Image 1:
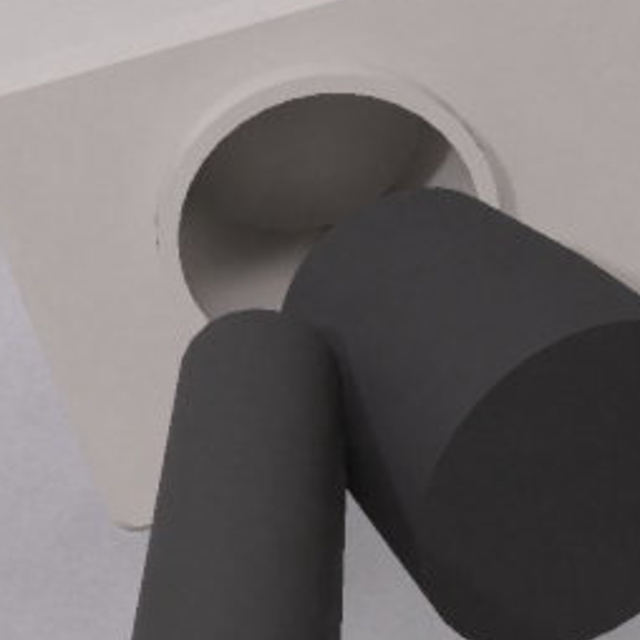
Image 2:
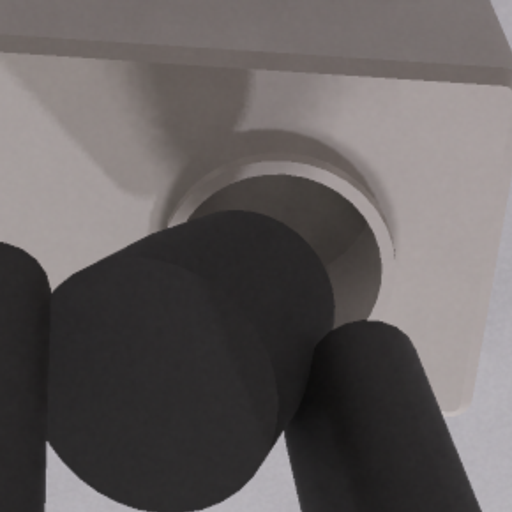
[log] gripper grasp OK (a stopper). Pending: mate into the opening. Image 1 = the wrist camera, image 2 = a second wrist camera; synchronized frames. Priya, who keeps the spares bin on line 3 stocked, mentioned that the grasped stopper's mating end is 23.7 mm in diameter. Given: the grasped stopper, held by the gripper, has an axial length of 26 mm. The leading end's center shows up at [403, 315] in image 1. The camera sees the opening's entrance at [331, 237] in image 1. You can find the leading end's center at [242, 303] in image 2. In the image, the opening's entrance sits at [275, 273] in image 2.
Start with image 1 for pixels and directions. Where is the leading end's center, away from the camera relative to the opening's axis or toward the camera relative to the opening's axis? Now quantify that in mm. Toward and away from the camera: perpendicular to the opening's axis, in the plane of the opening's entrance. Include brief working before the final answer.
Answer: Image 1: leading end at [403, 315], opening at [331, 237]
Image 2: leading end at [242, 303], opening at [275, 273]
Let g be the gap along the axis, d the offset away from image 1's camera, and s the offset to the right in image 1
s ≈ 3.4 mm
In image 1 it looks 7.0 mm out along the axis: 0.45 g + 0.89 d - 0.02 s = 7.0
In image 2 it looks 3.4 mm out along the axis: 0.4 g - 0.91 d = 3.4
Solving: g = 12.4 mm, d = 1.7 mm
So: Away, 1.7 mm
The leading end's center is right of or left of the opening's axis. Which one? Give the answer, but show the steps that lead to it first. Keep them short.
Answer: Leading end at [403, 315], opening at [331, 237]
Gap along the axis ≈ 12.3 mm
Pushed straight in, it lands at [378, 243]
Its miss has a component of 42.9 px right
Scale that way ≈ 12.64 px/mm
Offset = 42.9 / 12.64 = 3.4 mm
So: Right
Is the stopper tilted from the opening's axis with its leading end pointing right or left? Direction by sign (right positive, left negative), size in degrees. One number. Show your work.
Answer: Leading end at [403, 315]
20 mm back along its center line: [537, 445]
If it were straight, that would be at [451, 455]
The difference has a component of 86.3 px right
At about 14.94 px/mm, that's 86.3 / 14.94 = 5.8 mm
Its tail end leans asin(5.8 / 20) = 17° that way, so its leading end points left
So: -17
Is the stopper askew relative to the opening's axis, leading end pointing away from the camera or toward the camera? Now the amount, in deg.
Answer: Toward, 6°
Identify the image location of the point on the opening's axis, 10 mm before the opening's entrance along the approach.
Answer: [349, 295]
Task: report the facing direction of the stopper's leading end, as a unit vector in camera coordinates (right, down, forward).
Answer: [-0.47, -0.50, 0.73]
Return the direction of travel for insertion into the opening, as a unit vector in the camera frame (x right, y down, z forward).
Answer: [-0.18, -0.53, 0.82]
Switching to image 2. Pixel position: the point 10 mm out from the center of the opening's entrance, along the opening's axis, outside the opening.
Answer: [273, 311]
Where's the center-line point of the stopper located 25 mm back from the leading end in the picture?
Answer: [153, 384]
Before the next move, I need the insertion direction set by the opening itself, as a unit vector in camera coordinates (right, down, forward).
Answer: [0.12, -0.49, 0.87]
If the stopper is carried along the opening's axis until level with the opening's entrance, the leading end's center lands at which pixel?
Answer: [246, 258]
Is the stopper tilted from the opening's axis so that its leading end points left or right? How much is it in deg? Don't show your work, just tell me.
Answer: Right, 17°
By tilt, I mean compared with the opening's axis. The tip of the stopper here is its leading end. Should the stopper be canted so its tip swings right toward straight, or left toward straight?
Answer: Left
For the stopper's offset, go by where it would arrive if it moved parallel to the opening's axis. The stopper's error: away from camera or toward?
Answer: Toward the camera.
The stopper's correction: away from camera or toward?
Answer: Away from the camera.
